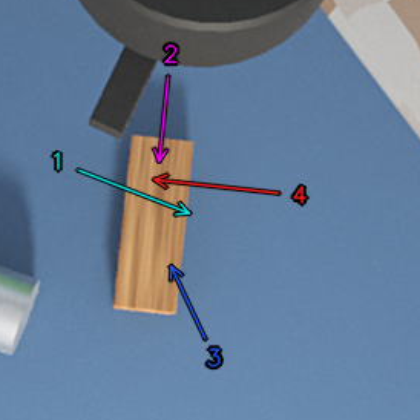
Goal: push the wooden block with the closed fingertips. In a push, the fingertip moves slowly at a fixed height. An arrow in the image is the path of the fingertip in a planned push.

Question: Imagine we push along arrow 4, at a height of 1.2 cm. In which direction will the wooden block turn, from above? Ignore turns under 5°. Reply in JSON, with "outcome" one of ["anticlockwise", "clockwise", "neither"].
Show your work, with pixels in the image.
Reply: The push goes from [279, 193] to [154, 179].
In the image, it goes mostly left.
The center of mass is at [152, 226].
The push's line passes above the center of mass.
Pushing left, above the center of mass, turns it counterclockwise.
Answer: {"outcome": "anticlockwise"}
